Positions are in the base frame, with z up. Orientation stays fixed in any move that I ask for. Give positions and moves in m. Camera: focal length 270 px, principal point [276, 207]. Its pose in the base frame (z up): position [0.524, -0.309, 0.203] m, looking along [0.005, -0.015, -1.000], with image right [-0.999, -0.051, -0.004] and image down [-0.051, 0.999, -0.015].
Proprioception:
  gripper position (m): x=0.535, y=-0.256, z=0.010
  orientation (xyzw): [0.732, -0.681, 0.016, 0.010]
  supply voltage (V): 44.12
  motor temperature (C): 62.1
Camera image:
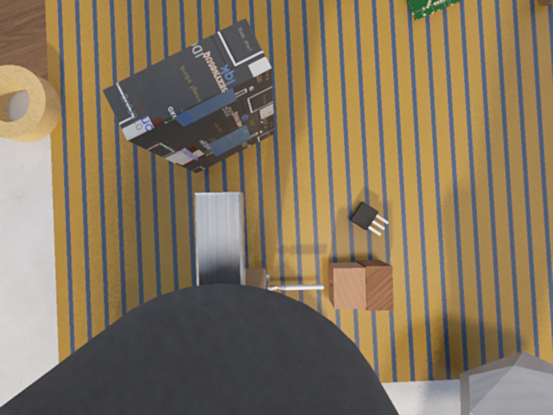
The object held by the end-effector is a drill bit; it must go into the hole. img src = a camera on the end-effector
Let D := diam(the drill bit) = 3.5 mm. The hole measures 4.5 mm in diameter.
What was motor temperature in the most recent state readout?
62.1 C
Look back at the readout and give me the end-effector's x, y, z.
x=0.535, y=-0.256, z=0.010
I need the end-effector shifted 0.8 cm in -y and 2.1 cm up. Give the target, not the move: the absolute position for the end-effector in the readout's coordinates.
x=0.535, y=-0.264, z=0.031
